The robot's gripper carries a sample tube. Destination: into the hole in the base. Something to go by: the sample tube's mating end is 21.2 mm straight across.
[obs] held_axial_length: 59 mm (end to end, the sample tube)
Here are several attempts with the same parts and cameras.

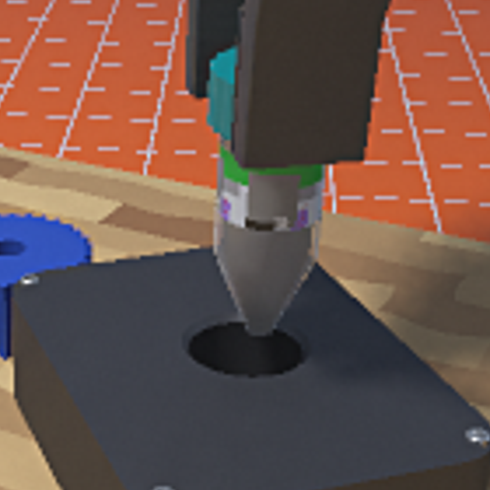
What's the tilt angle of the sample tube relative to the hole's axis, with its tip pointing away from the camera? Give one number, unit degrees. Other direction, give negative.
2
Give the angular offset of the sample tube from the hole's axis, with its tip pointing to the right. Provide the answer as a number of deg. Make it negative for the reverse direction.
-1
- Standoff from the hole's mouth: 2.9 mm

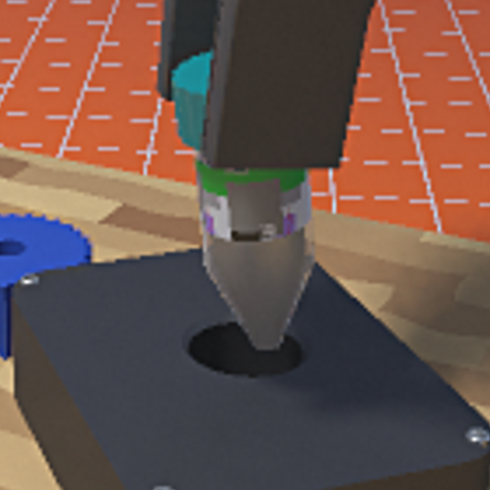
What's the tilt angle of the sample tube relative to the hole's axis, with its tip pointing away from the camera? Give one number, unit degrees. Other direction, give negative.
2
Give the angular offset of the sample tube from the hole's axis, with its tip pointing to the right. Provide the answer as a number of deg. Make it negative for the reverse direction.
7
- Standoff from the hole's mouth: 6.9 mm

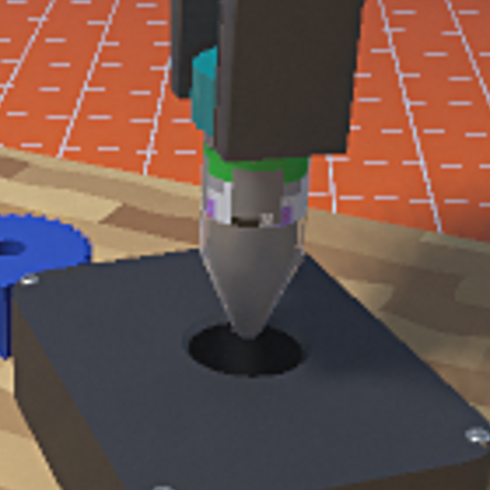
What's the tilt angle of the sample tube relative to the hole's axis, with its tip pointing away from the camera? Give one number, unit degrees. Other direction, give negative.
0
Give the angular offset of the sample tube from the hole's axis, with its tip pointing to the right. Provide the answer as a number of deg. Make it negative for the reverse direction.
0
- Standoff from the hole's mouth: 3.0 mm

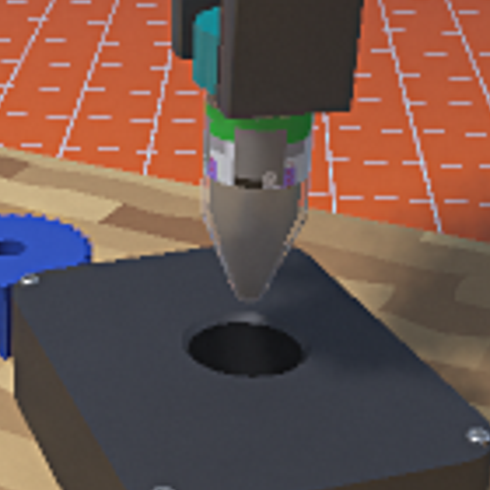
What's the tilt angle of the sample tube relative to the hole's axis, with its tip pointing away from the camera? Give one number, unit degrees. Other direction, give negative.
0
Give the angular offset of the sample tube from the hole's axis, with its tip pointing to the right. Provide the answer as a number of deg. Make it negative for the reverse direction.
0
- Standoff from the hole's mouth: 11.4 mm

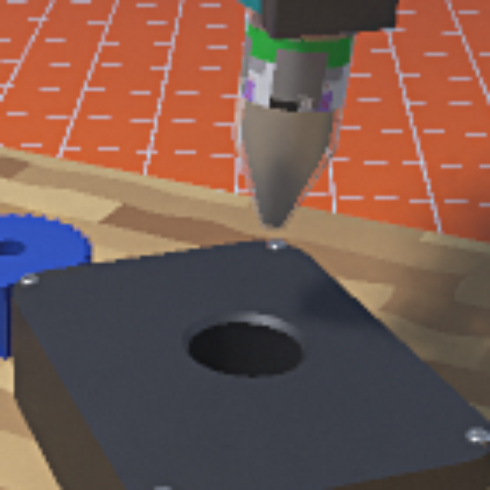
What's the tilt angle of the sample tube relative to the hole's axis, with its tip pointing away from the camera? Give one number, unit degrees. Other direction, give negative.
-2
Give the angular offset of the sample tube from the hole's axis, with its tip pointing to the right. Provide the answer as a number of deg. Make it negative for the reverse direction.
-4
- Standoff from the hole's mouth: 23.7 mm

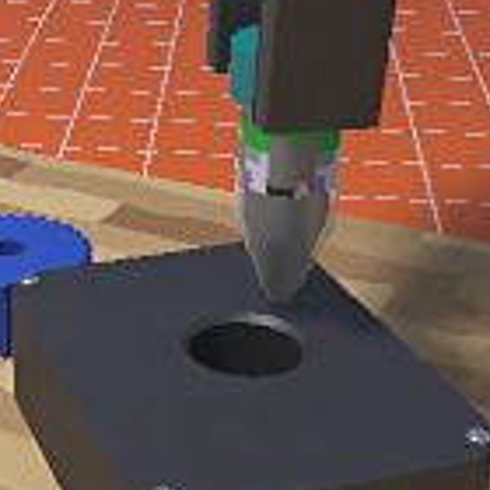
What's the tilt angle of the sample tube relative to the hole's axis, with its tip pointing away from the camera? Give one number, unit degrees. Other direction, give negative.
0
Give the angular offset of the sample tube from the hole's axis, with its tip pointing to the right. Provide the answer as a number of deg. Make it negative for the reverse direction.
0
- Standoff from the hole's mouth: 2.6 mm

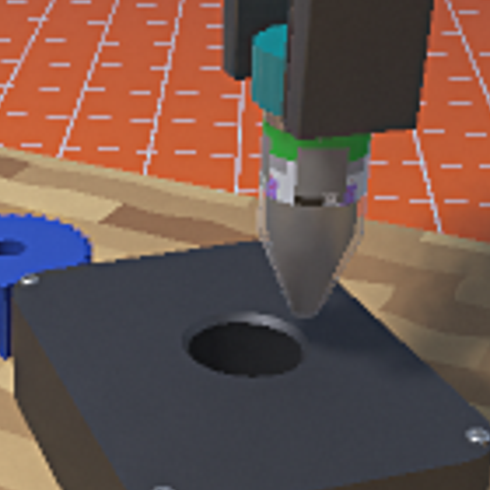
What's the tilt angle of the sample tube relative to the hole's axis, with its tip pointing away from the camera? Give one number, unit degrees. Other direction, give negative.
0
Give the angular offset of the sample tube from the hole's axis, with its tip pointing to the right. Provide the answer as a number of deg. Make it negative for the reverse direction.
0
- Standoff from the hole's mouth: 7.0 mm

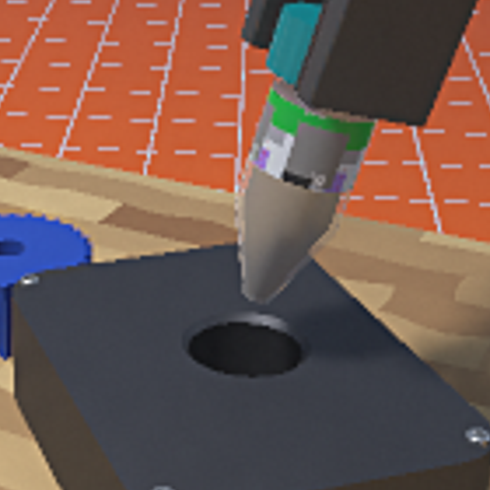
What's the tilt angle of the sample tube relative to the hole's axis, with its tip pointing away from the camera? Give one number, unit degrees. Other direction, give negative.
-5
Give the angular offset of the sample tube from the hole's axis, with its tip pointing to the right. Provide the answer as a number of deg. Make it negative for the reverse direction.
-14
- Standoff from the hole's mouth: 12.7 mm
